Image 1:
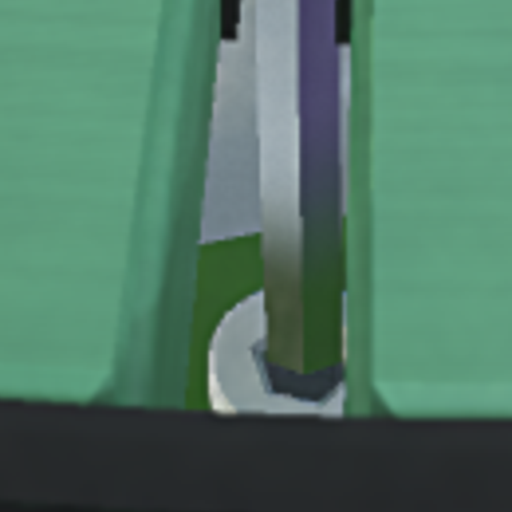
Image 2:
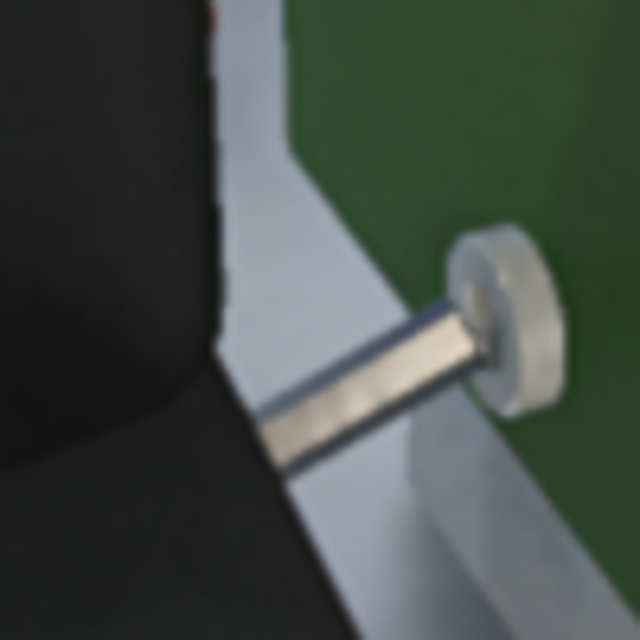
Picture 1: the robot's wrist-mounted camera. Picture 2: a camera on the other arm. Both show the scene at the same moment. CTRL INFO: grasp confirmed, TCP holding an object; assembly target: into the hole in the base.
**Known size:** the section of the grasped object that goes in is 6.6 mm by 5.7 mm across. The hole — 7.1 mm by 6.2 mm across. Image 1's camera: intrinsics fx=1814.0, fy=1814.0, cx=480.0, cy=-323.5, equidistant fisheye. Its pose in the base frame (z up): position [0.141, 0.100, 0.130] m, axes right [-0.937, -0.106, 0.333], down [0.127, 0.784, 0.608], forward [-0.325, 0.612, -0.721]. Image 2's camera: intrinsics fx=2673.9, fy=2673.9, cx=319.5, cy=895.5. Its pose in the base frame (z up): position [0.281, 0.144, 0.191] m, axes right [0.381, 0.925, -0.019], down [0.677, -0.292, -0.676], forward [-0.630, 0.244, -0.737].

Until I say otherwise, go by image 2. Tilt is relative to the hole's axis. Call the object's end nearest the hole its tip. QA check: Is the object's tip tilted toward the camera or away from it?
The tip is tilted 17° toward the camera.

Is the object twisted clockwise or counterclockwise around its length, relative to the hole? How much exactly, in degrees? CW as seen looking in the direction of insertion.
clockwise, 18°

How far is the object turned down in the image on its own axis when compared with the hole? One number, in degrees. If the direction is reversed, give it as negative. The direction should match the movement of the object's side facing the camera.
18

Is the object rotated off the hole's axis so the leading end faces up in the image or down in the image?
up

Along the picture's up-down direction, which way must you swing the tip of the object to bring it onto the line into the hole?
Downward

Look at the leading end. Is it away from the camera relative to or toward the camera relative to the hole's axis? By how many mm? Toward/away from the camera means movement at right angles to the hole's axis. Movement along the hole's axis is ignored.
toward, 0.1 mm
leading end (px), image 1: (305, 352)
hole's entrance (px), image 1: (305, 360)
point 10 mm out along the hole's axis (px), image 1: (309, 291)
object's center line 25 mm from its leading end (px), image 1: (299, 66)
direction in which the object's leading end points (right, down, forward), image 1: [-0.03, 0.96, 0.26]
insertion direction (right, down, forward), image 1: [-0.11, 0.78, 0.61]
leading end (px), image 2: (468, 330)
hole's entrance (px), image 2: (482, 326)
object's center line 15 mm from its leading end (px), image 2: (308, 423)
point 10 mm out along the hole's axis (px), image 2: (369, 356)
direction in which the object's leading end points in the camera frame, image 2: [0.87, -0.49, -0.10]
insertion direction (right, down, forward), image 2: [0.92, -0.29, 0.24]
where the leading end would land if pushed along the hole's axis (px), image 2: (482, 326)
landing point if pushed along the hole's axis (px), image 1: (305, 360)
